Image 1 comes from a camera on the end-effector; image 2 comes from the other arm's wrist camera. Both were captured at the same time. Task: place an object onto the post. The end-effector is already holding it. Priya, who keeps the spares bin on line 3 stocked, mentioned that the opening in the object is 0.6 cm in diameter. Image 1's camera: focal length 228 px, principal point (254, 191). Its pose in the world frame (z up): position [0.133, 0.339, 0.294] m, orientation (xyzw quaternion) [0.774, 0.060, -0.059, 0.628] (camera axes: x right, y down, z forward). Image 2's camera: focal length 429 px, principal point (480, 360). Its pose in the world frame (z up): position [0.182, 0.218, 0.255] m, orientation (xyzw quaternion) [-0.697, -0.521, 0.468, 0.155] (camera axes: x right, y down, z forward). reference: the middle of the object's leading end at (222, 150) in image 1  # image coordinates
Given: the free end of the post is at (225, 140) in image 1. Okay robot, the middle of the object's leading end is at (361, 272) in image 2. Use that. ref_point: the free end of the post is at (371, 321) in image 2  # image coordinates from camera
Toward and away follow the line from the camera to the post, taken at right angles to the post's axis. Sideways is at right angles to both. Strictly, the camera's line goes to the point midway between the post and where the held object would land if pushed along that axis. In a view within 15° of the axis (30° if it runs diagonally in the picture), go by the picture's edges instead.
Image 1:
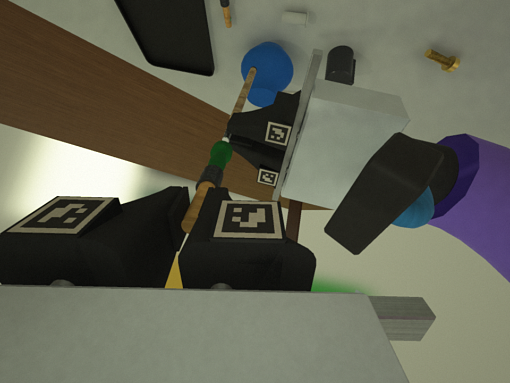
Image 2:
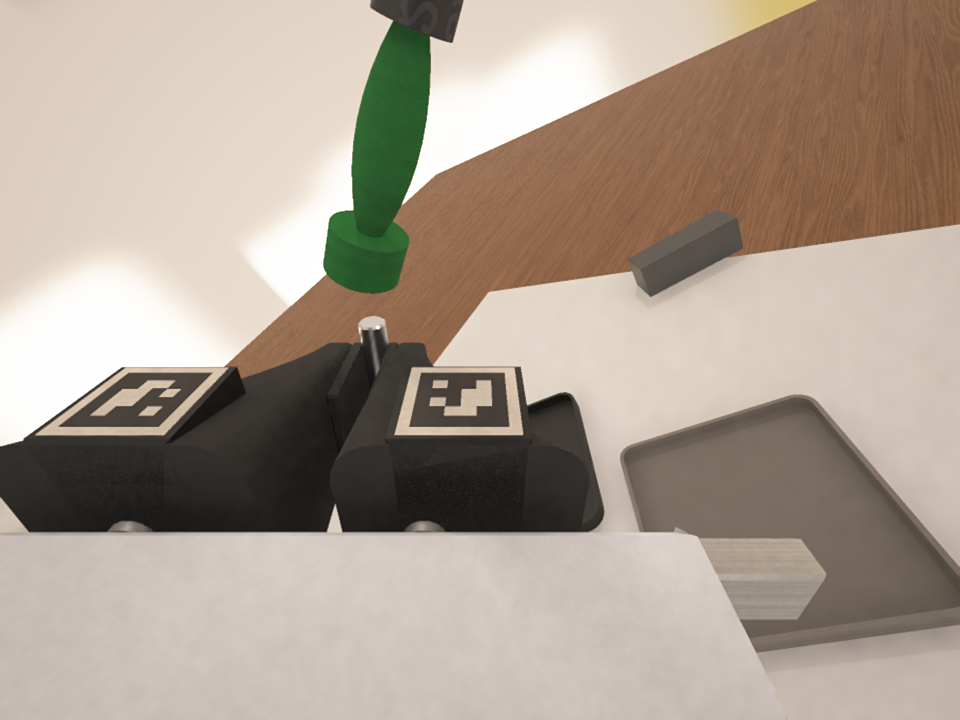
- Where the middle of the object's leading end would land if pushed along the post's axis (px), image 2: (370, 323)
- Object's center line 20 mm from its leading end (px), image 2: (381, 173)
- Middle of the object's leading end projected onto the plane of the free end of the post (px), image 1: (226, 140)
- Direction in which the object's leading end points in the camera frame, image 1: [0.01, -0.49, 0.87]
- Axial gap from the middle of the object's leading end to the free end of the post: 12 mm
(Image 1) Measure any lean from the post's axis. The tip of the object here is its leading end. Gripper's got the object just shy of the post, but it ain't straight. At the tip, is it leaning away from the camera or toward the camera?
Away
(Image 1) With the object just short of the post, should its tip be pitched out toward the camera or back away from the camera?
Out toward the camera
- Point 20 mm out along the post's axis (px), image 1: (218, 157)
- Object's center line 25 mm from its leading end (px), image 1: (217, 163)
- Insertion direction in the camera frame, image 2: [0.00, 0.82, 0.57]
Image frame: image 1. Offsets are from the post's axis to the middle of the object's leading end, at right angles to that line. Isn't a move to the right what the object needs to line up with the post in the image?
No
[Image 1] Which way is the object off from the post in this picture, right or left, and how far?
Right, 1 mm
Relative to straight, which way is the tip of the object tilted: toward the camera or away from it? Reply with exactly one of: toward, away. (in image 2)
away
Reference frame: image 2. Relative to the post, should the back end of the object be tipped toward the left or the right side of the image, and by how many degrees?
Toward the left side, 18 degrees
